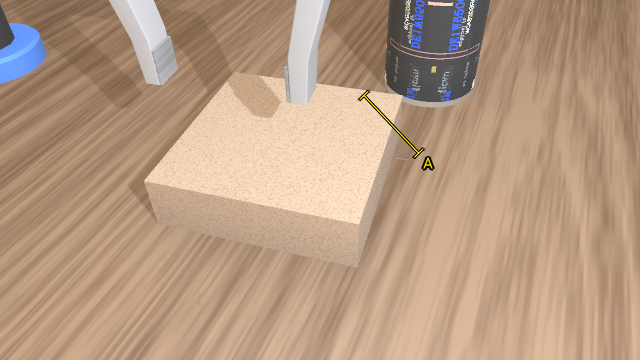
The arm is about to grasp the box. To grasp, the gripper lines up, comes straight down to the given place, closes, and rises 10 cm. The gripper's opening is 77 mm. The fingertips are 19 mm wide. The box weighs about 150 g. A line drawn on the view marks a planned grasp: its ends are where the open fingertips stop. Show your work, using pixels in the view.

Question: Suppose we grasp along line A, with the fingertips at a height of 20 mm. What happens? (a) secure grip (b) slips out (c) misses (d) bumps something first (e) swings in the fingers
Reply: Open fingertips: (363, 95) and (418, 153)
Way in: clear.
The fingers overlap it by 16 mm from their tips.
They meet a corner or a slope.
That's too steep for friction to hold.
Answer: b
